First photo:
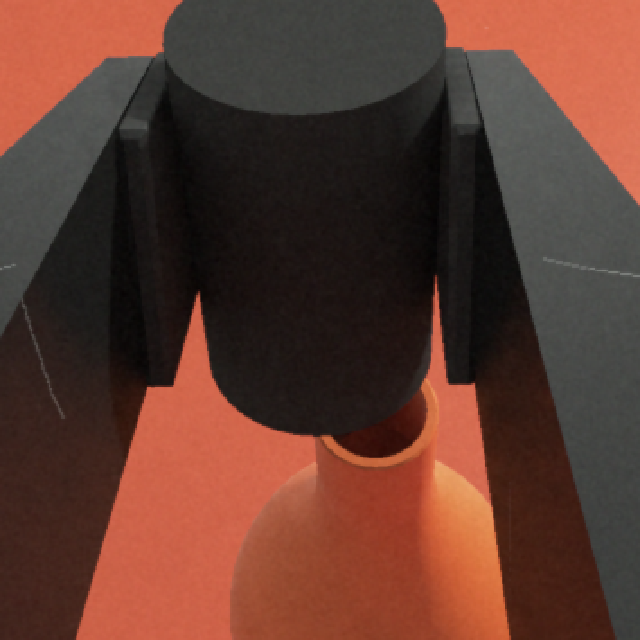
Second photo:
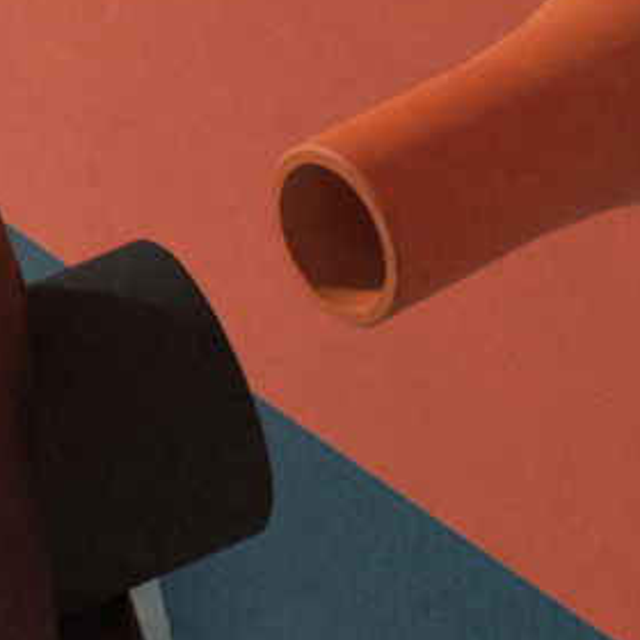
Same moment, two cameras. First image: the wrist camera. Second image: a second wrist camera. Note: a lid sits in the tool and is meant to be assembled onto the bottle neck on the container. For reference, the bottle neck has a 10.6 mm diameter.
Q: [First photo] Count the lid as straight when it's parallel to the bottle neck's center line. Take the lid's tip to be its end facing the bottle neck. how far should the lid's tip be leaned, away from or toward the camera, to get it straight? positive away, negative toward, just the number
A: +11.5°
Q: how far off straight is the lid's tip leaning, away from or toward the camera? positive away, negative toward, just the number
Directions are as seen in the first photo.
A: -11.5°
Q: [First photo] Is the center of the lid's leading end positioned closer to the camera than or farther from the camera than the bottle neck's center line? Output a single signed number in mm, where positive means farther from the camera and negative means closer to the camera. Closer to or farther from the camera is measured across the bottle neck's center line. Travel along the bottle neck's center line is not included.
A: 0.3
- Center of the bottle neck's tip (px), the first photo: (375, 409)
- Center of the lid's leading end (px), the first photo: (320, 348)
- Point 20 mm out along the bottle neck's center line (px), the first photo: (373, 275)
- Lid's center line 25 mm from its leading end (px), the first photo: (306, 77)
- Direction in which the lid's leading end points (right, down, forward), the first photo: [0.02, 0.75, 0.66]
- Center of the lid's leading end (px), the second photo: (199, 386)
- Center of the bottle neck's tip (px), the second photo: (330, 239)
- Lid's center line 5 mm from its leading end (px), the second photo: (114, 422)
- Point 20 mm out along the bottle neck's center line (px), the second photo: (19, 399)
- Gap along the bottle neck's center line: 10.0 mm
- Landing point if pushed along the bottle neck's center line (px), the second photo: (346, 308)
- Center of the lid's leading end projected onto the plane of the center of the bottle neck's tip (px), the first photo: (325, 409)
